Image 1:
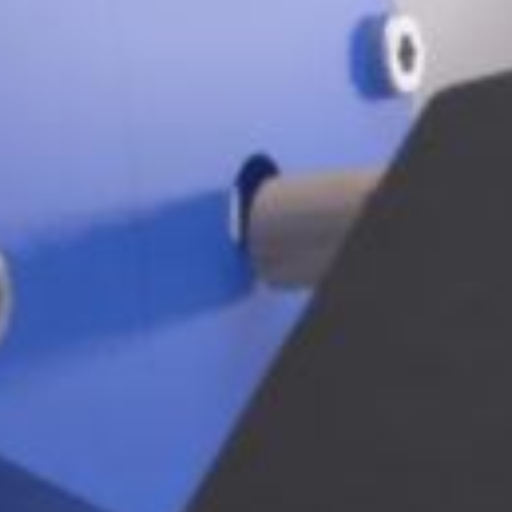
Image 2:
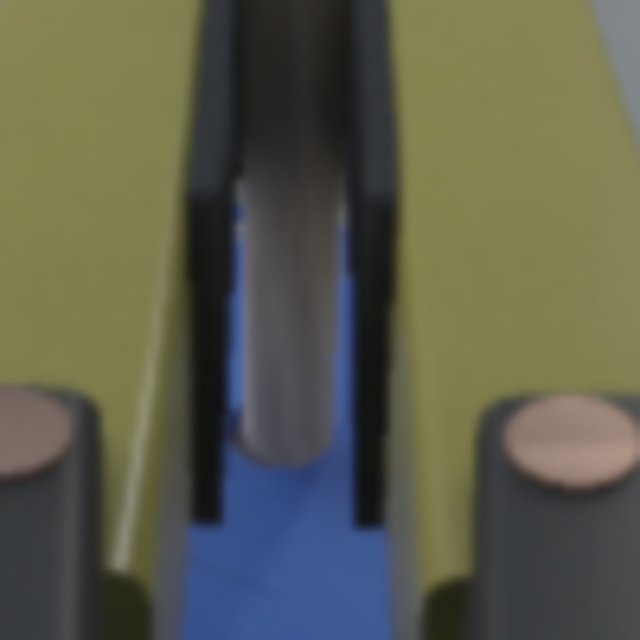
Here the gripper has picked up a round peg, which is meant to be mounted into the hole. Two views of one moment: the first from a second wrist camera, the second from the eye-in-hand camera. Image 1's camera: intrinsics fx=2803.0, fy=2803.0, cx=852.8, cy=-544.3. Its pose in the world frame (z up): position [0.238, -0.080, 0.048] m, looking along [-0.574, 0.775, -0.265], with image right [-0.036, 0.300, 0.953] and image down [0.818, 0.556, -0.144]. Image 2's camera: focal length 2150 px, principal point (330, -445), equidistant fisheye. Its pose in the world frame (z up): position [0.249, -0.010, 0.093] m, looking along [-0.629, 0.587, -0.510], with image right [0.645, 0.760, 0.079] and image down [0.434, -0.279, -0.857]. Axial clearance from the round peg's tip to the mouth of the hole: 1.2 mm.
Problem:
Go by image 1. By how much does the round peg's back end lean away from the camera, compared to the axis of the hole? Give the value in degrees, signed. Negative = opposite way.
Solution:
-4

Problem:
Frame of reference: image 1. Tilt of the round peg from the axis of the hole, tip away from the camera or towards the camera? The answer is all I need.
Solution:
away
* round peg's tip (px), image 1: (280, 234)
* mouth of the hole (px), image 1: (260, 212)
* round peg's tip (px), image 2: (289, 429)
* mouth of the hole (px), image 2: (272, 431)
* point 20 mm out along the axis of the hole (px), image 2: (292, 245)
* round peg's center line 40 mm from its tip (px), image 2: (295, 34)
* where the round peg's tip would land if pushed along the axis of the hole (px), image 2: (288, 440)
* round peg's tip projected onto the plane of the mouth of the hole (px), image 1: (259, 236)
